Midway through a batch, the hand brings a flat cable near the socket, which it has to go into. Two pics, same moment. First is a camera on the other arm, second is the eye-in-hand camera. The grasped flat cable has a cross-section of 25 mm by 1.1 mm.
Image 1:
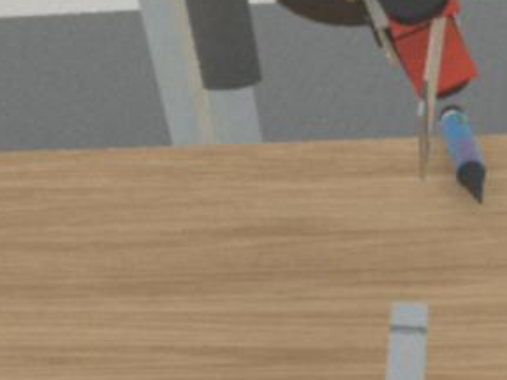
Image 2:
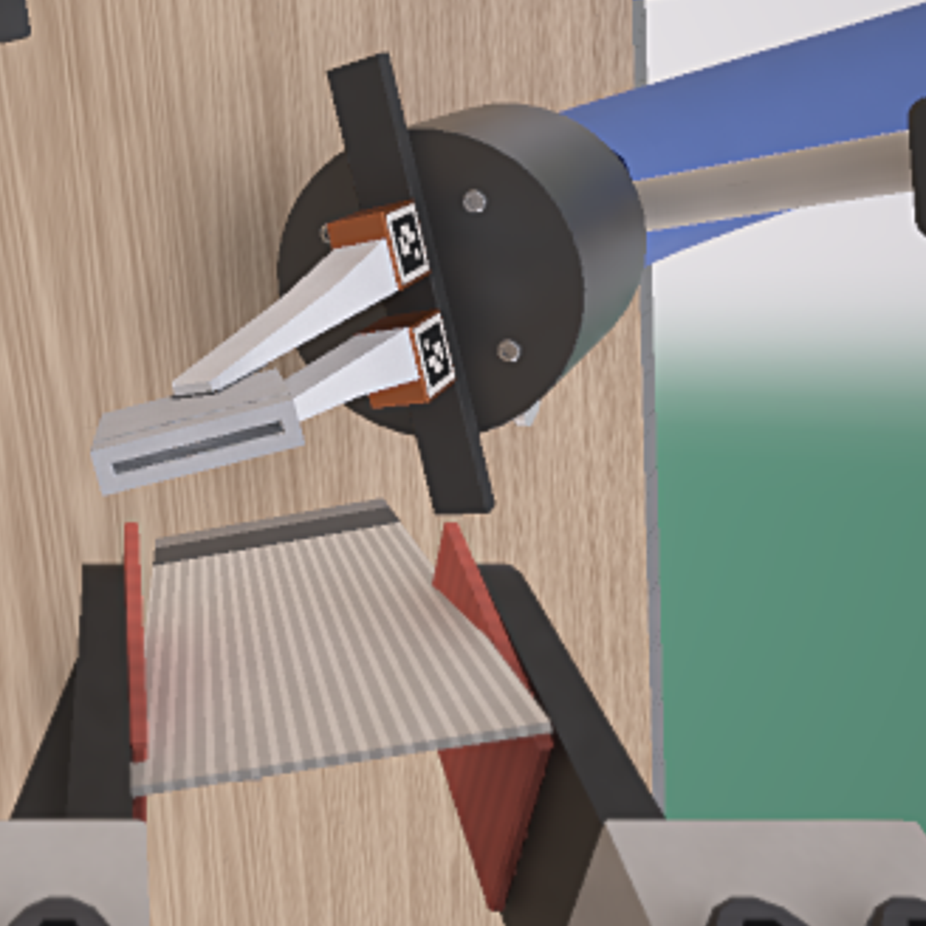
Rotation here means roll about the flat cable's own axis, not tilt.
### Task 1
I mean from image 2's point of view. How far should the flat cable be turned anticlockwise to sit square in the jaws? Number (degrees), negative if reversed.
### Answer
-12
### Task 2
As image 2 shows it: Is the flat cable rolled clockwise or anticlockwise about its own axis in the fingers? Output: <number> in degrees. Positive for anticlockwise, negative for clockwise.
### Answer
12
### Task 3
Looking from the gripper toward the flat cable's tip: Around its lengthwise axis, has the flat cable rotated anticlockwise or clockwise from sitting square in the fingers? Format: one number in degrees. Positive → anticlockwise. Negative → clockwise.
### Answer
12
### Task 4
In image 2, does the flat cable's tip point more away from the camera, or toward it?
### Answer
Away
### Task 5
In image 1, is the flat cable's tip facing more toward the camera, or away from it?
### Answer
Toward
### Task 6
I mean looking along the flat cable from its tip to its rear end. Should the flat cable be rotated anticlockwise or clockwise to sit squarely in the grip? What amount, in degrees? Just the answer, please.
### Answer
Anticlockwise, 12°
